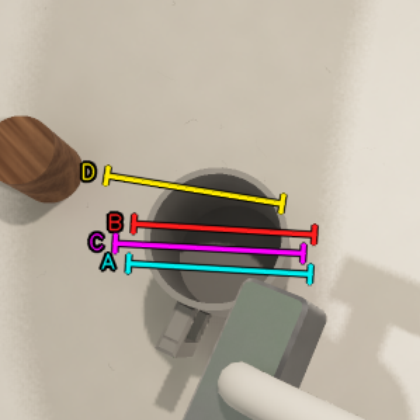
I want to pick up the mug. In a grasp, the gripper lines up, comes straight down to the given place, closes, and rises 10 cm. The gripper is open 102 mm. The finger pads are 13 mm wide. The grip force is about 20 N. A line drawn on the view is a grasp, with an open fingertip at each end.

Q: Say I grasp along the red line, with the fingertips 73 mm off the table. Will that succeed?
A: Yes
